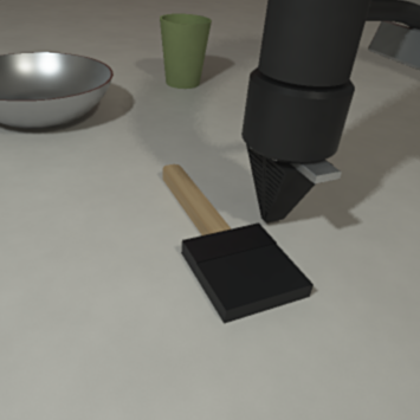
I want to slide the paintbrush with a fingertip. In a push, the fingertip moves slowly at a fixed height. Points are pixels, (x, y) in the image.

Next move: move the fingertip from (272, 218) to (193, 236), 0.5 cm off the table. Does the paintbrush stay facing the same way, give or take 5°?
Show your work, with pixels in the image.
In the image, it goes mostly left.
The center of mass is at (223, 241).
The push's line passes above the center of mass.
Pushing left, above the center of mass, turns it counterclockwise.
Answer: No
